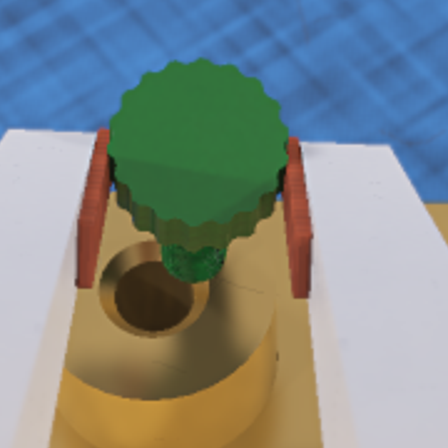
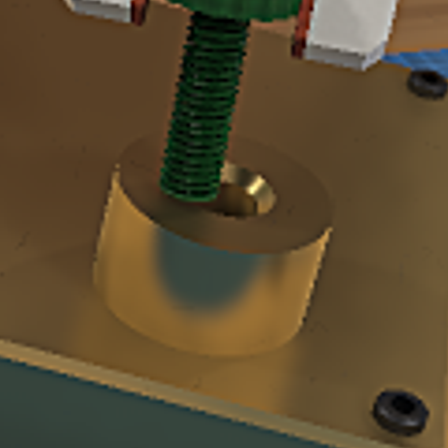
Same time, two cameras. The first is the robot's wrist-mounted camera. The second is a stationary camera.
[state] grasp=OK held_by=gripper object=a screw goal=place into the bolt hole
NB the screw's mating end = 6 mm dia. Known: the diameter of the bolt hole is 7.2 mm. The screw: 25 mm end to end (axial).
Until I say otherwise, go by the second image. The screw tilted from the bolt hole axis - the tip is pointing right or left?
Right
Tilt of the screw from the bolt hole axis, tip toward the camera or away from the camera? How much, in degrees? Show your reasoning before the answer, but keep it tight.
Tip at (187, 190)
10 mm back along its center line: (206, 93)
If it were straight, that would be at (210, 102)
The difference has a component of 9.2 px away from the camera
At about 5.11 px/mm, that's 9.2 / 5.11 = 1.8 mm
Its back end leans asin(1.8 / 10) = 10° that way, so its tip points toward the camera
Answer: Toward, 10°
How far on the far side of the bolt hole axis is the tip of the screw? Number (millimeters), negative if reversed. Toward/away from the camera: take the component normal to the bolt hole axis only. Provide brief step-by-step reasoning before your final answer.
The second image: tip at (187, 190), bolt hole at (225, 188)
The first image: tip at (193, 253), bolt hole at (153, 288)
Let g be the gap along the axis, d the offset away from the second image's camera, and s the offset to the right in the second image
s ≈ -3.5 mm
In the second image it looks -1.1 mm out along the axis: 0.86 g + 0.52 d + 0.01 s = -1.1
In the first image it looks 2.7 mm out along the axis: 0.5 g - 0.86 d + 0.13 s = 2.7
Solving: g = 0.7 mm, d = -3.2 mm
Answer: -3.2
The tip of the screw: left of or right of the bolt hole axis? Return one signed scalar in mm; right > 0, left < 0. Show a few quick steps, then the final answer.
Tip at (187, 190), bolt hole at (225, 188)
Gap along the axis ≈ 0.7 mm
Pushed straight in, it lands at (186, 196)
Its miss has a component of 35.9 px left
Scale that way ≈ 10.3 px/mm
Offset = 35.9 / 10.3 = 3.5 mm
Answer: -3.5
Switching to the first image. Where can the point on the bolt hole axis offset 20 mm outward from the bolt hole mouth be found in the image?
(139, 164)
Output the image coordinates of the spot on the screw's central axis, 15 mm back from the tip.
(196, 189)
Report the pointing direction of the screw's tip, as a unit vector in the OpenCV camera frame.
[0.02, 0.50, 0.87]
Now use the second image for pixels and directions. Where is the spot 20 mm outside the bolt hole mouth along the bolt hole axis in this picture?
(272, 11)
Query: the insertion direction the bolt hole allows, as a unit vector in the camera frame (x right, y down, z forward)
[-0.20, 0.86, 0.46]
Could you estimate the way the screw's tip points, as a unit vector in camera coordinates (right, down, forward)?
[-0.17, 0.94, 0.29]
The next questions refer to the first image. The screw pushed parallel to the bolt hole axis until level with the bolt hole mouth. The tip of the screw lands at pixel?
(194, 256)
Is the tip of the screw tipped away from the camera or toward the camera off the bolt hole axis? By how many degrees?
Away, 11°
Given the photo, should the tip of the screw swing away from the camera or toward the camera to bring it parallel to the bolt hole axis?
Toward
